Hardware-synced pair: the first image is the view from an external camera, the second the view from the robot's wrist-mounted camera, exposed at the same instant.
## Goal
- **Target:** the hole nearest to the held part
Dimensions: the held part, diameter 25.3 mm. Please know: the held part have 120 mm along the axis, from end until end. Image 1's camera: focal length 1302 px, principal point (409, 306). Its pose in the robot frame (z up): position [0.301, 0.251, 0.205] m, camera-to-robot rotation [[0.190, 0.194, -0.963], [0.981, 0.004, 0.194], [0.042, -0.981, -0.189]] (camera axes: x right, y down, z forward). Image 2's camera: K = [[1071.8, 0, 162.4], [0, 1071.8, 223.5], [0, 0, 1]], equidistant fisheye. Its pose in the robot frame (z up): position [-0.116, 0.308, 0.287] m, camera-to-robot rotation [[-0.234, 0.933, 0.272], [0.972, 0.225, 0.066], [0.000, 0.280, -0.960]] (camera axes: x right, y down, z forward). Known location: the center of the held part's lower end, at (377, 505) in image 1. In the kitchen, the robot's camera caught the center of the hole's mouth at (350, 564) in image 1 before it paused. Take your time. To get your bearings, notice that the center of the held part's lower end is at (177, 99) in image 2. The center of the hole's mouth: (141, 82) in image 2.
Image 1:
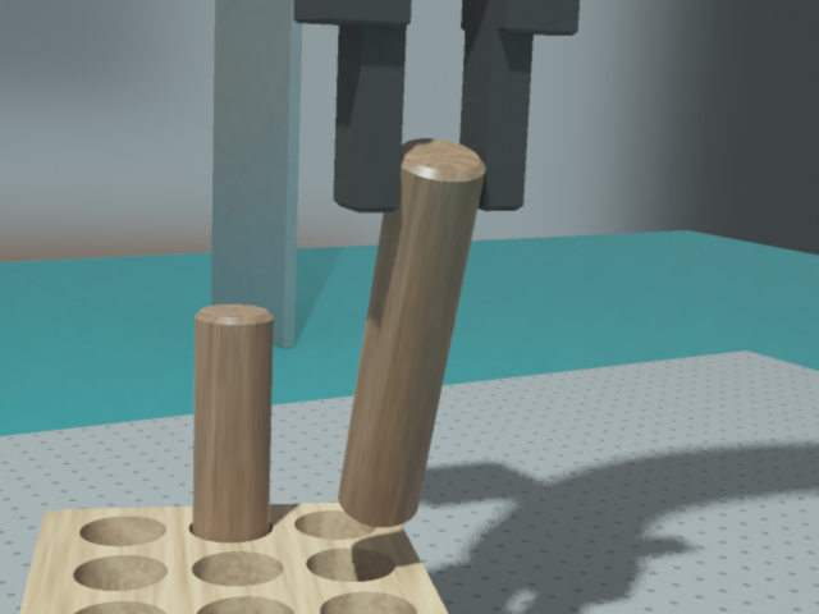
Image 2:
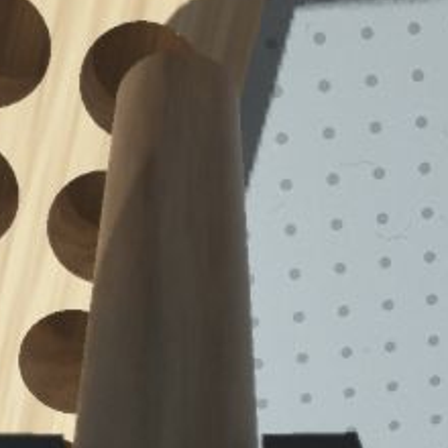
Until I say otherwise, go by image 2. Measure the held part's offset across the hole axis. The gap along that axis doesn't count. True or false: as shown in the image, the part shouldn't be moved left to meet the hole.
False

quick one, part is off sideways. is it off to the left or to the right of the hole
to the right

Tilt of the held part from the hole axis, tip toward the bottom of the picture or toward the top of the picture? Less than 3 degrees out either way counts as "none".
up

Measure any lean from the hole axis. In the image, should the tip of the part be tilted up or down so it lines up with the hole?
down

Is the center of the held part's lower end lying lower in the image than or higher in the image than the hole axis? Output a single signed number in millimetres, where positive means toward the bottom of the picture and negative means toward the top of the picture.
0.8

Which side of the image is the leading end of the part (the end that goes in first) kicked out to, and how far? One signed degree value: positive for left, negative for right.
-2°

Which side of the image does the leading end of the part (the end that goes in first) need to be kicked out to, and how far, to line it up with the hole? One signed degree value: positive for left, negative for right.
2°

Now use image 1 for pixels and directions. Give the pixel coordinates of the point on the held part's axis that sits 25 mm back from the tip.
(388, 440)

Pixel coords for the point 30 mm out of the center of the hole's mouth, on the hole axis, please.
(353, 472)

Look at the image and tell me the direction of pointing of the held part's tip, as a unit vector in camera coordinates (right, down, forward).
[-0.15, 0.86, 0.49]

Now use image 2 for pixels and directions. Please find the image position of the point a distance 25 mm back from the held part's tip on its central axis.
(175, 164)

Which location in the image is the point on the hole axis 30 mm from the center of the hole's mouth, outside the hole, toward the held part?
(138, 105)

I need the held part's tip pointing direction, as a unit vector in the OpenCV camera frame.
[0.03, -0.59, 0.81]

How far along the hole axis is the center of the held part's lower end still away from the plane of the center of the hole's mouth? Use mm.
18.8 mm

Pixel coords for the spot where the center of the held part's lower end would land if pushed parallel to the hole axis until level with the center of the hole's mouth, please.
(176, 85)

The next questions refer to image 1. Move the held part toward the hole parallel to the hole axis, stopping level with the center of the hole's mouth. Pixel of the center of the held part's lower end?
(375, 562)
